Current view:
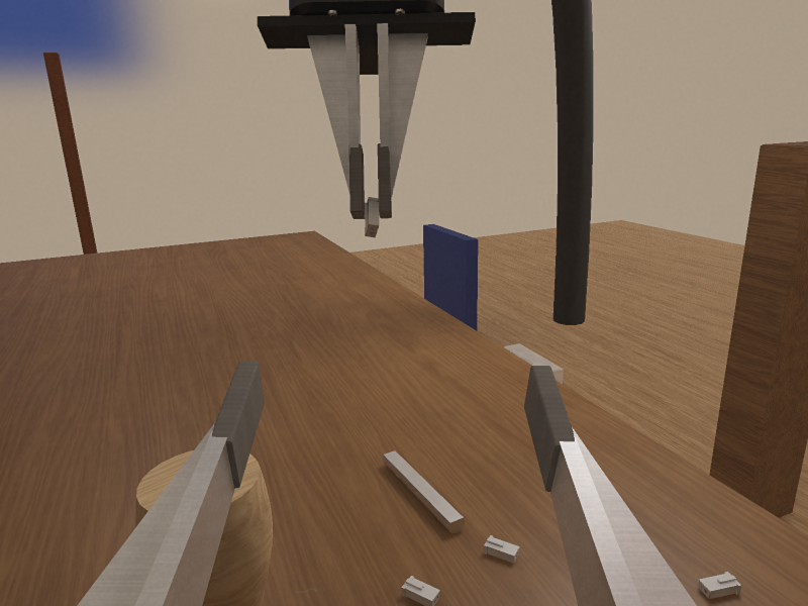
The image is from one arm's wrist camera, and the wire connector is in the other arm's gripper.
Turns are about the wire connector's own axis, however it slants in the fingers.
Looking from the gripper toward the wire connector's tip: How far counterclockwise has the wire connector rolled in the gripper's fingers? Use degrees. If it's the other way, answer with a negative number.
15
